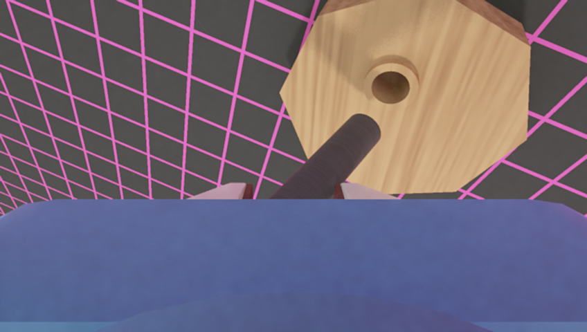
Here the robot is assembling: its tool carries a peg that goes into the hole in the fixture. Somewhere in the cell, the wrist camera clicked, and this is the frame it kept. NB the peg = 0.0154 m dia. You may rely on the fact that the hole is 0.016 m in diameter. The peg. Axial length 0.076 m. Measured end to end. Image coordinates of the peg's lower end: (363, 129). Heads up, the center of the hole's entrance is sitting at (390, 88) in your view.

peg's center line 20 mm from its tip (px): (338, 157)
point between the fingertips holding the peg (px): (293, 191)
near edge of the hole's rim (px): (394, 71)
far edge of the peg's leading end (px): (361, 143)
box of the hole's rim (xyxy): [371, 71, 409, 104]
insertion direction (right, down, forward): [0.29, -0.67, 0.69]
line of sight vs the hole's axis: 31 deg
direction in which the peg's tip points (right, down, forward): [0.59, -0.58, 0.56]
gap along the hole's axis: 19.7 mm
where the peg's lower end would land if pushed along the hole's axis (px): (370, 103)
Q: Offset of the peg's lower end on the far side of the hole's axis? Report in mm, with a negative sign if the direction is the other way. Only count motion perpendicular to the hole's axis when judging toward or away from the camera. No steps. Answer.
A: +9.5
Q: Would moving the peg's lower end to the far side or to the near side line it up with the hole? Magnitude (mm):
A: near side, 9.5 mm
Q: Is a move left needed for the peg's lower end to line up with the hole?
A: no
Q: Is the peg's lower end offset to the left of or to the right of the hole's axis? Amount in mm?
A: left, 6.8 mm
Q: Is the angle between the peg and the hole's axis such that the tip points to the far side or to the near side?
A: near side
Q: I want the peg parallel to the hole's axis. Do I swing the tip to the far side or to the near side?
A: far side
